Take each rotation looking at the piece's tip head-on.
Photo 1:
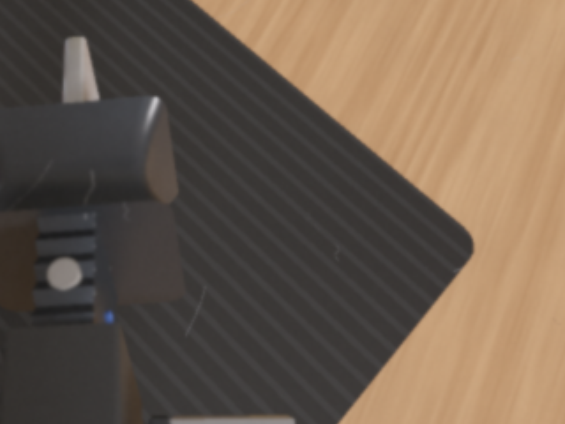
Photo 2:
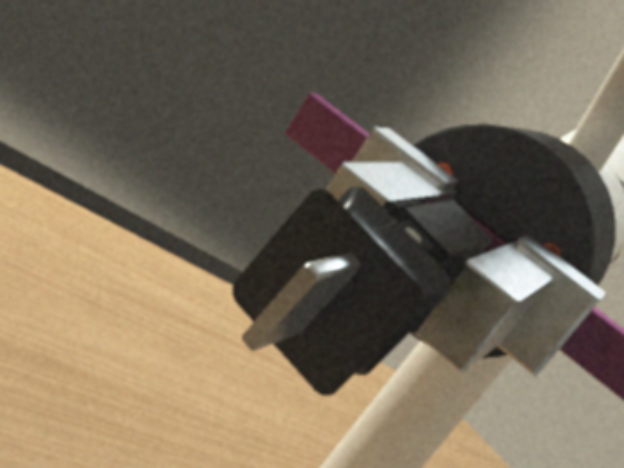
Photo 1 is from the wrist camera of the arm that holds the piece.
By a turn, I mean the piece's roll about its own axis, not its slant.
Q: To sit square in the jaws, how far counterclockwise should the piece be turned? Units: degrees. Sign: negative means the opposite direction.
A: 7.9

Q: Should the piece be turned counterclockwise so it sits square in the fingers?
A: yes
